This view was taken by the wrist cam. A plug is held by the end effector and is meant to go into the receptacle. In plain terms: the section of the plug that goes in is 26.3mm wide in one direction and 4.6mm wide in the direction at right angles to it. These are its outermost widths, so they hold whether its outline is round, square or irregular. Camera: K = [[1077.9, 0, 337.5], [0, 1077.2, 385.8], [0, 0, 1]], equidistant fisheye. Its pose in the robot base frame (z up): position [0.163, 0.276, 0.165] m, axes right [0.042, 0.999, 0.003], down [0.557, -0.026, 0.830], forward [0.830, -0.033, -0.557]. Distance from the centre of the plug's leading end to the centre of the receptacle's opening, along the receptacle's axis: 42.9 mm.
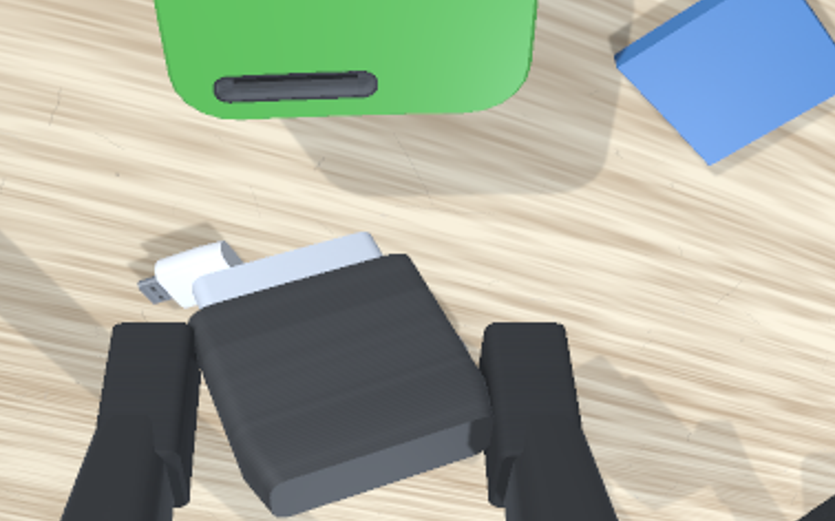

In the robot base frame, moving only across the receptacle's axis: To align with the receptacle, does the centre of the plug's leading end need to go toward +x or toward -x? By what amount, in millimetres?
4.5 mm +x
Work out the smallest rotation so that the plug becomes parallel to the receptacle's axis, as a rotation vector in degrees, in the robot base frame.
[21, 5, 0]
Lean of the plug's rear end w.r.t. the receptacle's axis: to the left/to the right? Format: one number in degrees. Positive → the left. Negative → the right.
-20.3
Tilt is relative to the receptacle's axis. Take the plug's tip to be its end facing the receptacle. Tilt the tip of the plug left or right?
Right
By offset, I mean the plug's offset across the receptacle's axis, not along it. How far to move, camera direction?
4.4 mm away from the camera.
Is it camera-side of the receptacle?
Yes.
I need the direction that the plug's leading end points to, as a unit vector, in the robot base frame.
[0.08, -0.36, -0.93]
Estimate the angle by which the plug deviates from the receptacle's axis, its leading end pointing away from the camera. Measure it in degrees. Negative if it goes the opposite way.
7.0
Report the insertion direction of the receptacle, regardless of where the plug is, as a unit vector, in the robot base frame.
[0.00, 0.00, -1.00]
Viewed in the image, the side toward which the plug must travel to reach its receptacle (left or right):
Right
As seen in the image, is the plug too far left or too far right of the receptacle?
Too far left
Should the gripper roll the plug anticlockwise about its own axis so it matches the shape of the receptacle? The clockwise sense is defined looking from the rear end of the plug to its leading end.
yes
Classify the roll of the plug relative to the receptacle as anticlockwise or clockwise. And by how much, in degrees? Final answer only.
2.4° clockwise
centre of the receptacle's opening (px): (295, 86)
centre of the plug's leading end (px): (283, 263)
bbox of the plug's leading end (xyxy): [191, 232, 371, 296]
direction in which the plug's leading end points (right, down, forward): [-0.36, -0.72, 0.60]
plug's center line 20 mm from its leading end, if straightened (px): (278, 384)
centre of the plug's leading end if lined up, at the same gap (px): (288, 284)
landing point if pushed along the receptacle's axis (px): (291, 66)
